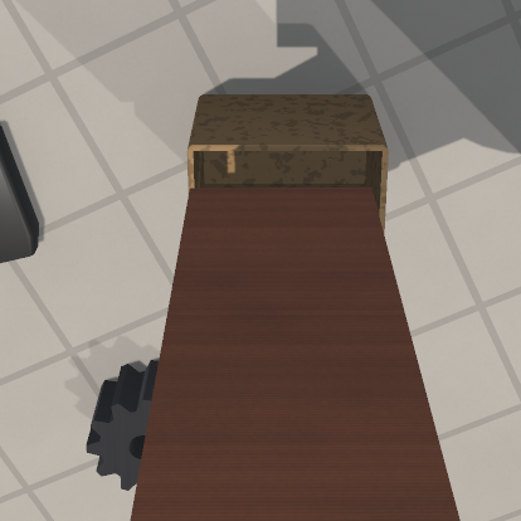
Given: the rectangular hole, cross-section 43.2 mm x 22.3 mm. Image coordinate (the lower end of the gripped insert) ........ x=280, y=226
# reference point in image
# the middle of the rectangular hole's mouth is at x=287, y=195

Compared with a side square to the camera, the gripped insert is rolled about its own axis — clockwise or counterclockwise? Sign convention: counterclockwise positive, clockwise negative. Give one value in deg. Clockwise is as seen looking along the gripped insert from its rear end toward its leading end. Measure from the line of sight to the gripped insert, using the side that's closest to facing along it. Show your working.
Across its leading end, its midline runs from x=191, y=227 to x=369, y=226
Square to the camera, that would run from x=191, y=230 to x=370, y=223
So it's rolled about 2° clockwise
Final answer: -2
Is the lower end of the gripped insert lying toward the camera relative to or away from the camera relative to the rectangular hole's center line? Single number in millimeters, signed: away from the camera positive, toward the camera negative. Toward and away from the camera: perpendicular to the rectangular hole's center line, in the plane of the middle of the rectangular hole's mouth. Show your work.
Leading end at x=280, y=226, rectangular hole at x=287, y=195
Gap along the axis ≈ 9.4 mm
Pushed straight in, it lands at x=280, y=208
Its miss has a component of 13.1 px away from the camera
Scale that way ≈ 3.89 px/mm
Offset = 13.1 / 3.89 = 3.4 mm
Final answer: 3.4
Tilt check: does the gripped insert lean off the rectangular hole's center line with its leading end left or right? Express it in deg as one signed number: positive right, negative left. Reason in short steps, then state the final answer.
Leading end at x=280, y=226
50 mm back along its center line: x=285, y=354
If it were straight, that would be at x=284, y=354
The difference has a component of 1.1 px right
At about 5.73 px/mm, that's 1.1 / 5.73 = 0.2 mm
Its rear end leans asin(0.2 / 50) = 0° that way
Final answer: 0
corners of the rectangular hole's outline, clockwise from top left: x=193, y=151, x=382, y=151, x=378, y=238, x=195, y=238
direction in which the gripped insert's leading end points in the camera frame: [0.00, -0.36, 0.93]
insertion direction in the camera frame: [0.00, -0.36, 0.93]
